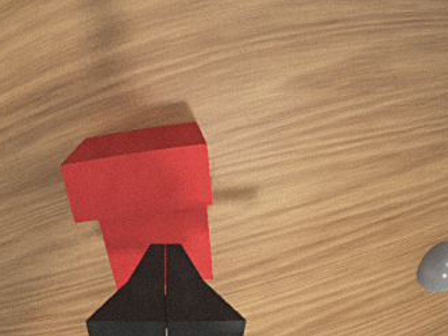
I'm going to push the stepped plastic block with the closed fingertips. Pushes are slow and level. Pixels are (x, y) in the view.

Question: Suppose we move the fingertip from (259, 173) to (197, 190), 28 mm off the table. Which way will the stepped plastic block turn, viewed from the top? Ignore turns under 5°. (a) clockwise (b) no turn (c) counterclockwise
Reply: b
